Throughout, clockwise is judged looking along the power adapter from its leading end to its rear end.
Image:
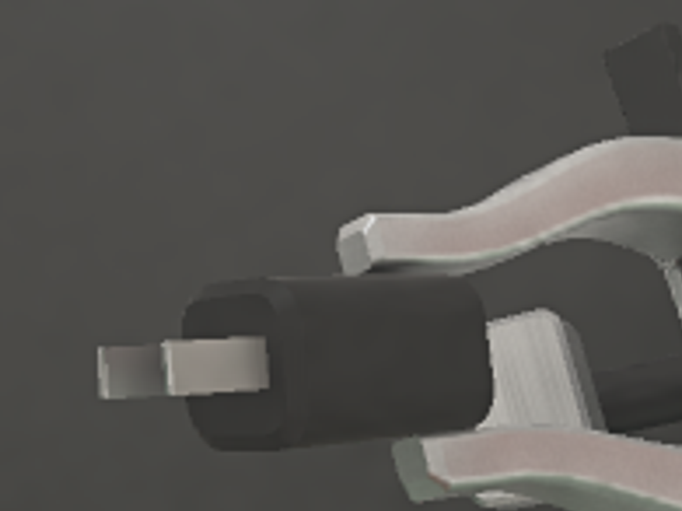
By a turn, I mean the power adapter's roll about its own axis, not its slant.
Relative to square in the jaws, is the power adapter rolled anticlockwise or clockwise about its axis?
clockwise

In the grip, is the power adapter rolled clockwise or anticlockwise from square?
clockwise
